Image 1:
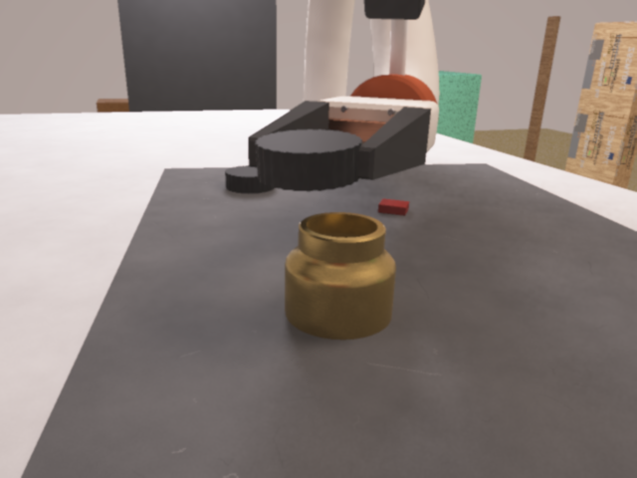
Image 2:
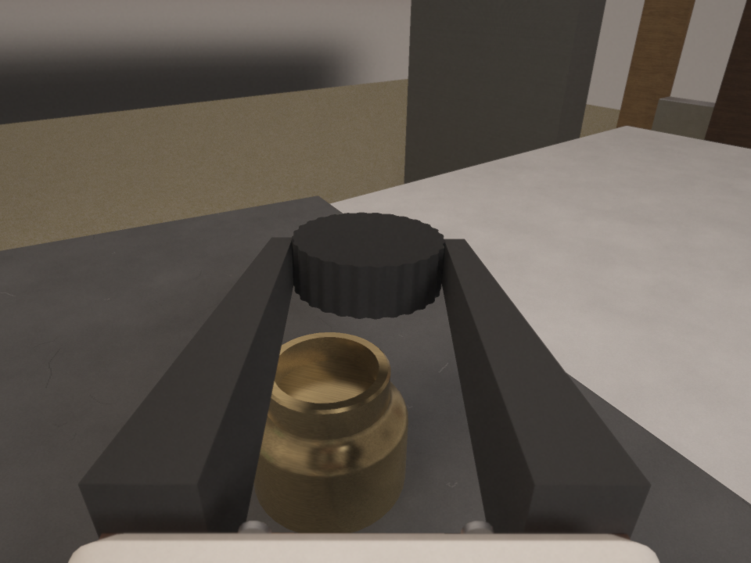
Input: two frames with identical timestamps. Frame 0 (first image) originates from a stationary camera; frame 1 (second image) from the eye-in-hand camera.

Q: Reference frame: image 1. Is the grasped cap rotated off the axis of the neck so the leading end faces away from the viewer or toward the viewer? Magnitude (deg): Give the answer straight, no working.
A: 3° away

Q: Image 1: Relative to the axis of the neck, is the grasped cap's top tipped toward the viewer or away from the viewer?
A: Toward

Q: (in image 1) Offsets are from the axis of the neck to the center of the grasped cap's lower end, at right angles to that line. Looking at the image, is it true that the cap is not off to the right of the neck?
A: Yes

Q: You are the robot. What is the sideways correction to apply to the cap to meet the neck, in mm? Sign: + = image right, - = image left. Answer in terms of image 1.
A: +18.1 mm

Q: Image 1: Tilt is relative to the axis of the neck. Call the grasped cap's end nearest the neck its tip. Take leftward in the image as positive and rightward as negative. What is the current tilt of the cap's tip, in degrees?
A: -2°

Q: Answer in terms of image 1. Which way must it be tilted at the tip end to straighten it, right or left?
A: left

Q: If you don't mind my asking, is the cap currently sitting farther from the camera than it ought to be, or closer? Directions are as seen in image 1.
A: closer
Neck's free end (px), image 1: [342, 225]
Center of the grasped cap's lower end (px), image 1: [309, 175]
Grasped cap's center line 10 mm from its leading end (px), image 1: [309, 156]
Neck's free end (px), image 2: [326, 367]
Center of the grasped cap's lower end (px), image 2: [367, 283]
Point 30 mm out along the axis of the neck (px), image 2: [323, 297]
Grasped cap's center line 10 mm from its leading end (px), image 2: [368, 257]
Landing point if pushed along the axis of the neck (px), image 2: [367, 348]
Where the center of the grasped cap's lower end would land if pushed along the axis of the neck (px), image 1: [308, 228]

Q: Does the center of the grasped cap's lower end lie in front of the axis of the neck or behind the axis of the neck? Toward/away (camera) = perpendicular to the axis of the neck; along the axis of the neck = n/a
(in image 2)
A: Behind

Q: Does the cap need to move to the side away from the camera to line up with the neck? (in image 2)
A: No

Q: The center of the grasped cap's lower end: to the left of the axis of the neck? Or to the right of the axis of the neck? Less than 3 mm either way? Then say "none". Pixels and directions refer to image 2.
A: Right

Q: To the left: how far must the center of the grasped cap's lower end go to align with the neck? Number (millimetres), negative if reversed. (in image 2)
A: 15.6
